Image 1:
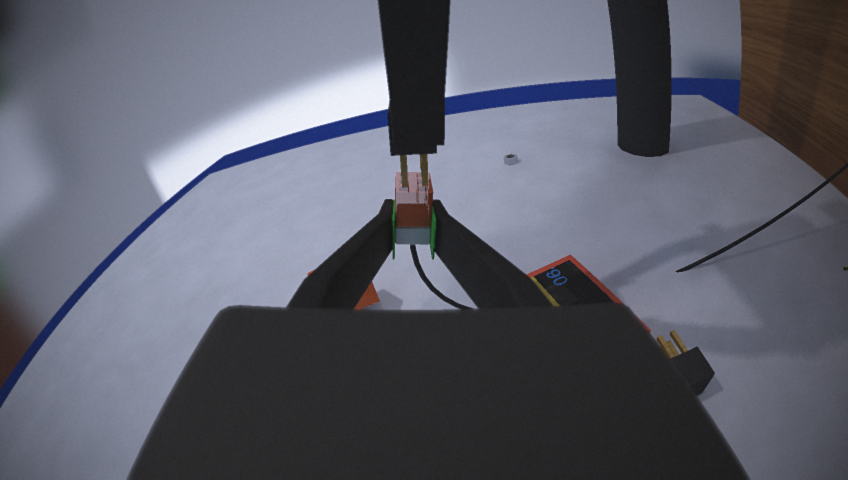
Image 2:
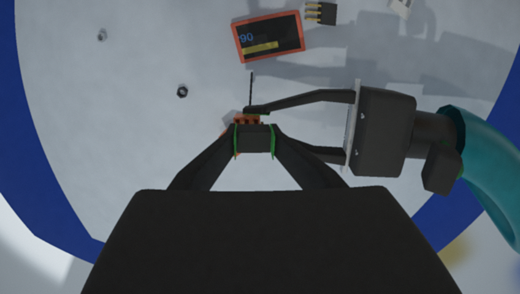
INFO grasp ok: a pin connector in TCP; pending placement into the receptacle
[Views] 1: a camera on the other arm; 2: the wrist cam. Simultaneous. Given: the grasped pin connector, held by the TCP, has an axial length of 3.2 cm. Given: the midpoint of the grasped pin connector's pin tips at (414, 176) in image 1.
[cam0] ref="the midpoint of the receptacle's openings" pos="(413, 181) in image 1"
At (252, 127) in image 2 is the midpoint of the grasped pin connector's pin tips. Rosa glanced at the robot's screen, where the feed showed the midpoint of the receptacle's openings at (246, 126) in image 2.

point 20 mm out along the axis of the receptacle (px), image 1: (414, 137)
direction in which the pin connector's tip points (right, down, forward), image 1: [0.04, 0.80, 0.60]
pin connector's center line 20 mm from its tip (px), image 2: (253, 136)
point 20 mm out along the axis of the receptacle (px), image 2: (244, 132)
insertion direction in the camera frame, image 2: [0.02, -0.37, 0.93]
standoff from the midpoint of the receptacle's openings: 4 mm
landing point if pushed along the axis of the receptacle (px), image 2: (252, 126)
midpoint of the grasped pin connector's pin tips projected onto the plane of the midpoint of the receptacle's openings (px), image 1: (414, 186)

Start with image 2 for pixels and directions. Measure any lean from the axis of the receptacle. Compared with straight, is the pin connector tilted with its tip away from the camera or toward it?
It's tilted with its tip toward the camera.

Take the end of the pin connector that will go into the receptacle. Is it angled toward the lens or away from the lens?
Toward the lens

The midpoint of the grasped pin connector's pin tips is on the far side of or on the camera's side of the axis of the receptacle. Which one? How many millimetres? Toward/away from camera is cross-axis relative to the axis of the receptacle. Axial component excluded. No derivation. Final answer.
1 mm to the camera's side

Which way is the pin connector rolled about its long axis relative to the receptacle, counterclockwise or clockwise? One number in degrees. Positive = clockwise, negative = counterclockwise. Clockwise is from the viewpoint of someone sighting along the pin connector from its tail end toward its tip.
0

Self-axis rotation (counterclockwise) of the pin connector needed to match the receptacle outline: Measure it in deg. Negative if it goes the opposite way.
0

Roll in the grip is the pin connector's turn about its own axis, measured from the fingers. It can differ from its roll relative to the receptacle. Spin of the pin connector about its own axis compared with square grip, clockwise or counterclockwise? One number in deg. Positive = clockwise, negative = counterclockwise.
0

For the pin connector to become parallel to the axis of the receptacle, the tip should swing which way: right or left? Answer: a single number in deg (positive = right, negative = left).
5

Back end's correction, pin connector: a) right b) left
b

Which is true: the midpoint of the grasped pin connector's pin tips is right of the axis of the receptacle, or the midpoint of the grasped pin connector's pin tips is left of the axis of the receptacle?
right

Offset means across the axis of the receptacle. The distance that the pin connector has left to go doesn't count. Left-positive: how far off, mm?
-5 mm
